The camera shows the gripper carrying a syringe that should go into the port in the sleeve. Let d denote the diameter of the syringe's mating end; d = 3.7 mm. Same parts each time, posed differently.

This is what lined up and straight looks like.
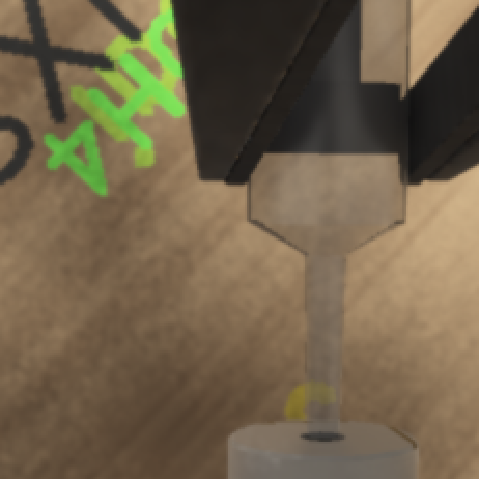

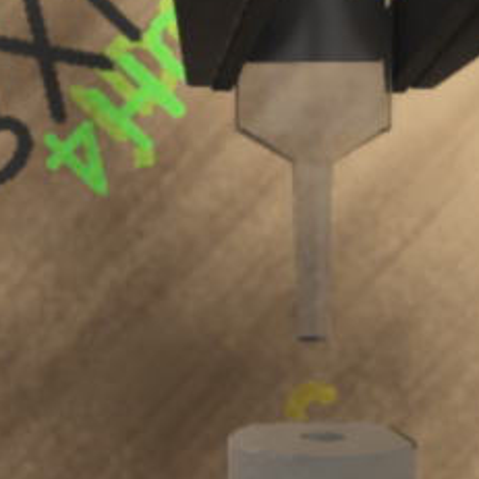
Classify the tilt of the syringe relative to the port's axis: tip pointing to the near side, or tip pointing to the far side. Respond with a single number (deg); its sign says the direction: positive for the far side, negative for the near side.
3.9
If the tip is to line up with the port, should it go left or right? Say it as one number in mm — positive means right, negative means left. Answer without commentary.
1
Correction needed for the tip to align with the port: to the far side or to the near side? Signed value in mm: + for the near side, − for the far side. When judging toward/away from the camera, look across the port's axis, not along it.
5
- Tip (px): [312, 339]
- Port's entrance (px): [322, 436]
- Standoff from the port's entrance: 8 mm
